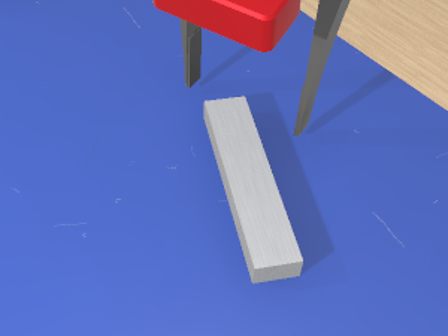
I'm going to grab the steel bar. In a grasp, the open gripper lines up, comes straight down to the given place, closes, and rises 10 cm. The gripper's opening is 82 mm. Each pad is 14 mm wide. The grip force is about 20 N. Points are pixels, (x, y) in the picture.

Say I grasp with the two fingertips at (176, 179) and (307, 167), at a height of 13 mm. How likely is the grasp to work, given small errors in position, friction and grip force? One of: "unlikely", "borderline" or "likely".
borderline
